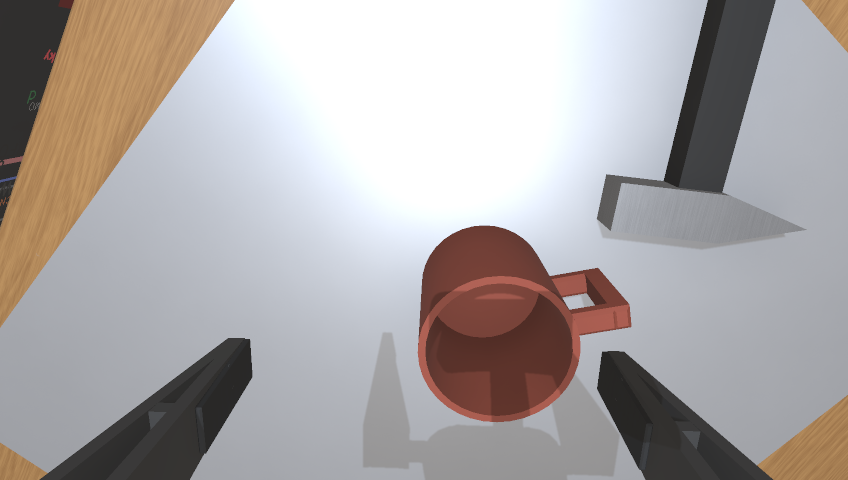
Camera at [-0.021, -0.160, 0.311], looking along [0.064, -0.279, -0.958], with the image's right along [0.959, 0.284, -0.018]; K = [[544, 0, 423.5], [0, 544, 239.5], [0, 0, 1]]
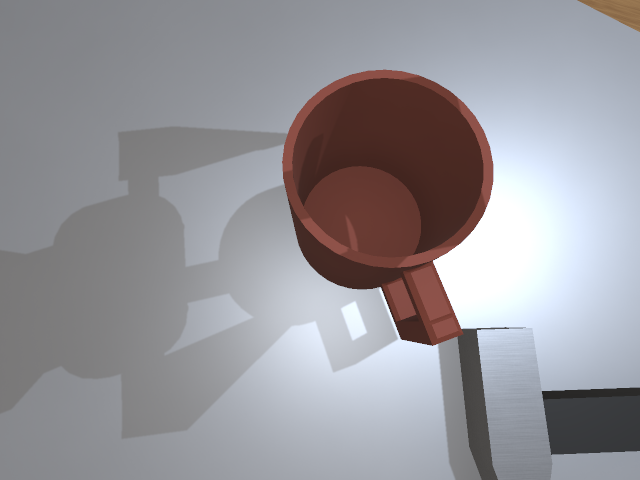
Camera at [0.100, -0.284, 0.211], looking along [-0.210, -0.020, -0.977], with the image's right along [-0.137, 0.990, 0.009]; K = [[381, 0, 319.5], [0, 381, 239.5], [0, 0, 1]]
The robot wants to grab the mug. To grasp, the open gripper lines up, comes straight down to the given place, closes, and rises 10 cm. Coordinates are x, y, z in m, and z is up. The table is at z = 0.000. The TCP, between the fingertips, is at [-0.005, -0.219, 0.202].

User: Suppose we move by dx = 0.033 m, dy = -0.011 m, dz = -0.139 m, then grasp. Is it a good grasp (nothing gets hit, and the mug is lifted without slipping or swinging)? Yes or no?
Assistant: No

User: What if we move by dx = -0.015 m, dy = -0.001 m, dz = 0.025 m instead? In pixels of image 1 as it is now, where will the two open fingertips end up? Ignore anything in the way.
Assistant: [124, 410] and [557, 425]

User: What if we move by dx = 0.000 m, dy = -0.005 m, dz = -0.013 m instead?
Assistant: [264, 350] and [576, 361]

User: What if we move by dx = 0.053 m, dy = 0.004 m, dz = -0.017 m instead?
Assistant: [477, 365] and [779, 376]
